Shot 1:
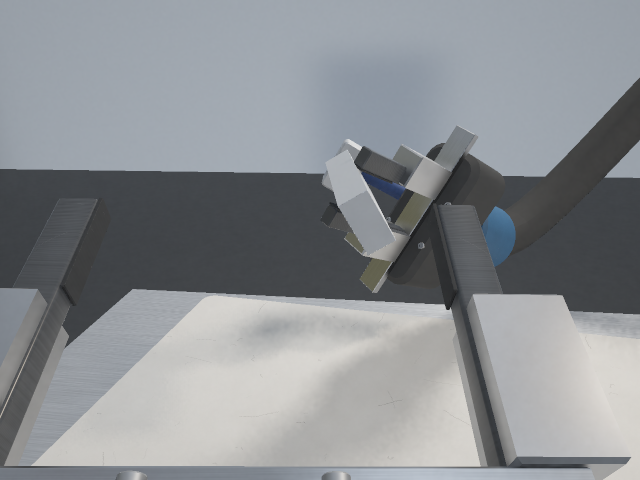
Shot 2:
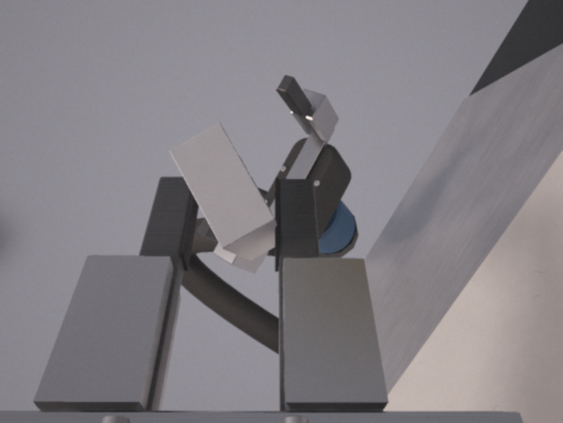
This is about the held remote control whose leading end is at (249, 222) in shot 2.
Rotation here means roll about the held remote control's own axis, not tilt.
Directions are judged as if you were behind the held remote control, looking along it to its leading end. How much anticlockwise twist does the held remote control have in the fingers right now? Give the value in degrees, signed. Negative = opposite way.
30
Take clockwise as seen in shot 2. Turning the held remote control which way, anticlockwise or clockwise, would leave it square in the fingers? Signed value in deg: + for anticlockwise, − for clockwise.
-30
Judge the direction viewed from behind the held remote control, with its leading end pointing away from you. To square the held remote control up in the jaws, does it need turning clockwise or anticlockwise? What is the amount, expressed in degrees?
Clockwise, 30 degrees
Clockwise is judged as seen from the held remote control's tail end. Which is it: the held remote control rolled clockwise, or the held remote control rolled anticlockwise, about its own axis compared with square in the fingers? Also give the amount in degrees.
Anticlockwise, 30 degrees
